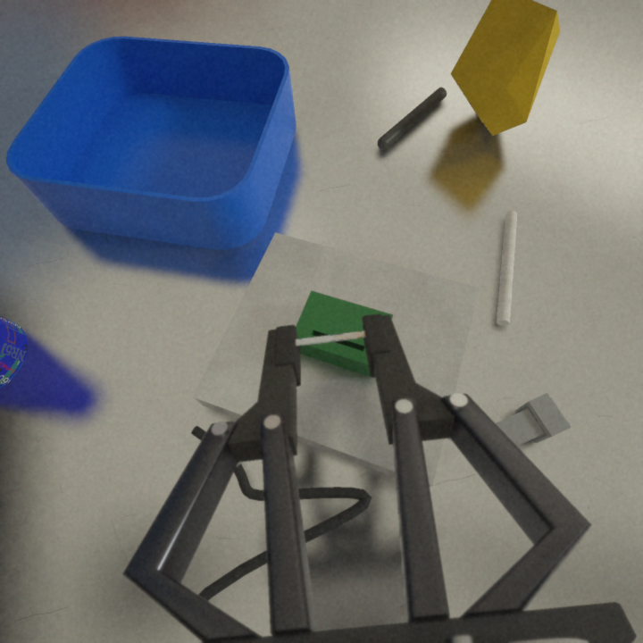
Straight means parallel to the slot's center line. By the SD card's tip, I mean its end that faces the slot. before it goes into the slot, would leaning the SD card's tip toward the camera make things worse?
no

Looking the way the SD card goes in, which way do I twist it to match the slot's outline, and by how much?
Clockwise, 26°

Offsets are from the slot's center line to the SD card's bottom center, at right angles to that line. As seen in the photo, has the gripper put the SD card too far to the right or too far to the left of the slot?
It has put it too far to the left.

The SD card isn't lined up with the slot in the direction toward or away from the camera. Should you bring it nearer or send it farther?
Farther

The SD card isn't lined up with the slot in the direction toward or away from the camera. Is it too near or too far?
Too near
